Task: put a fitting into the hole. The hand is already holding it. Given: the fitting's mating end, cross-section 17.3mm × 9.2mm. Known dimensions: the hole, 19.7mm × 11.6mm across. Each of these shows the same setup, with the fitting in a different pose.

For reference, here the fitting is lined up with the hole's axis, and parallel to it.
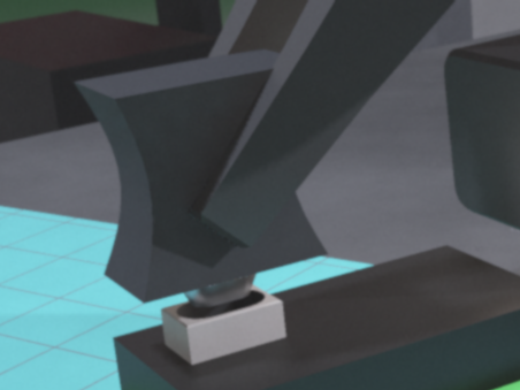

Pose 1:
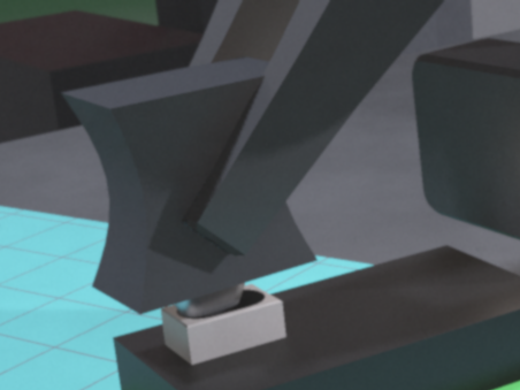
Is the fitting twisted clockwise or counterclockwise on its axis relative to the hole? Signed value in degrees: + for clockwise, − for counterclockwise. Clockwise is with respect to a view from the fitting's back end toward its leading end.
-5
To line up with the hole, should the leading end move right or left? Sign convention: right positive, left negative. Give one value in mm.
+2.4
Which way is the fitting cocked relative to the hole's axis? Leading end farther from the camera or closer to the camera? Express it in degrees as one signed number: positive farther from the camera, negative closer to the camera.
0
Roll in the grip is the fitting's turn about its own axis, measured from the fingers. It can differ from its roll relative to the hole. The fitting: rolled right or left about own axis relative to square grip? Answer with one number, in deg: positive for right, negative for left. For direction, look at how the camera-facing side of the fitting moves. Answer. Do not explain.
0
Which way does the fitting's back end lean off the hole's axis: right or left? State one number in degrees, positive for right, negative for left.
0
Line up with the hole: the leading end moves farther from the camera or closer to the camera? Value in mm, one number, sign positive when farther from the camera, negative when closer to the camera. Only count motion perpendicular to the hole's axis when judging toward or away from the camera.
+1.4
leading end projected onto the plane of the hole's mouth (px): (210, 307)

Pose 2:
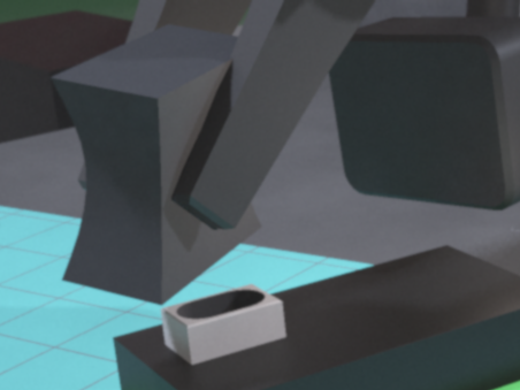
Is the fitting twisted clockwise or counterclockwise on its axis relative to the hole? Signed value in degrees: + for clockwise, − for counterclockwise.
-36
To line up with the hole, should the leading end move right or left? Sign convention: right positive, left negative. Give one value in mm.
+10.6
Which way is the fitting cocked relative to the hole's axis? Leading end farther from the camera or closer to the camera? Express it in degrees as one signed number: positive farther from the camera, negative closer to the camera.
+7
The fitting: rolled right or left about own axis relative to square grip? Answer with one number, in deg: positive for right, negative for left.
+19
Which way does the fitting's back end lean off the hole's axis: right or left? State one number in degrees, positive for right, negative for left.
+6
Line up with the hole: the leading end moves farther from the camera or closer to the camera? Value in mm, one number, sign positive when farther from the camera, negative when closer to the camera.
+3.8
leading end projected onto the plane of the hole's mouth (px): (171, 316)
